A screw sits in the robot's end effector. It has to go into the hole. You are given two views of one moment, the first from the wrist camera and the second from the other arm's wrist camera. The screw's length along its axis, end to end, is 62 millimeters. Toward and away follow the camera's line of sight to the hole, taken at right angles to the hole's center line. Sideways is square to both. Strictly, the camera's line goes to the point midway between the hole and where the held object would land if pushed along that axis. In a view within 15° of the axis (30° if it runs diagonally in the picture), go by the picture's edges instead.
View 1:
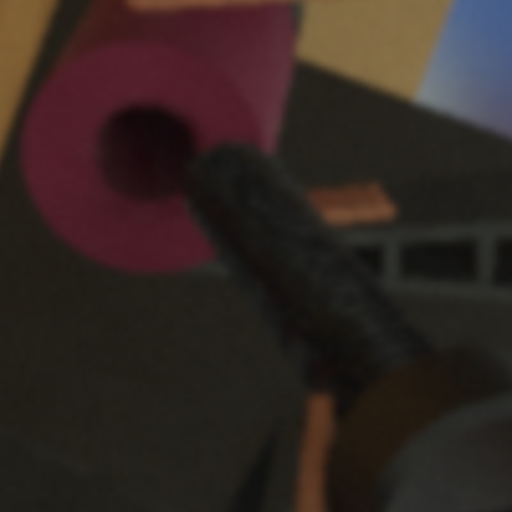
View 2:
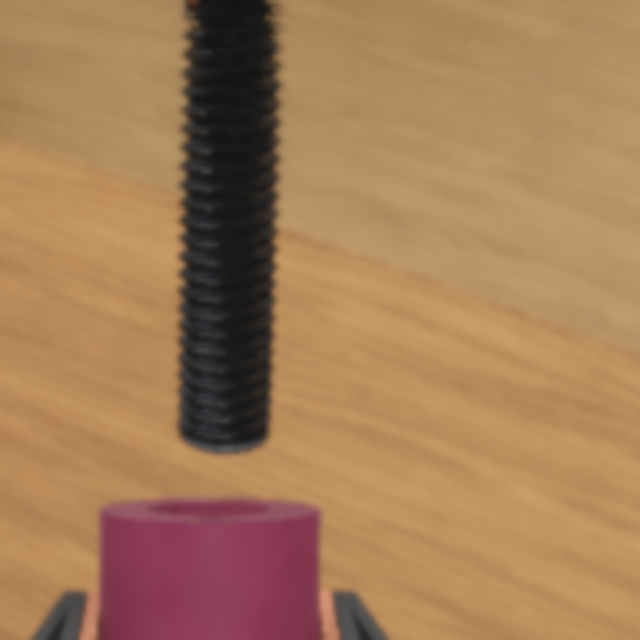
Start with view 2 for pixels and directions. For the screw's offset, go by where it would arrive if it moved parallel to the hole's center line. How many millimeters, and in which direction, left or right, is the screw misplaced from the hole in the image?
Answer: 2 mm, right
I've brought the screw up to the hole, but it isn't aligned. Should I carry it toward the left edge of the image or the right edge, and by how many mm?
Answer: The left edge, 2 mm
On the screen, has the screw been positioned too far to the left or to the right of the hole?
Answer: It has been positioned too far to the right.
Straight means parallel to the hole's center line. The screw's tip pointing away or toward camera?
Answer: away
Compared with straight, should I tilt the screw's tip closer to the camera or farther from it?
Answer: Closer to the camera.
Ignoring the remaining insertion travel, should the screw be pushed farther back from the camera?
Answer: Yes.
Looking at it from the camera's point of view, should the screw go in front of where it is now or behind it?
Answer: behind
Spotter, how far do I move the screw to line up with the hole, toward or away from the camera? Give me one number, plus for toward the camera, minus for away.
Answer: -10 mm
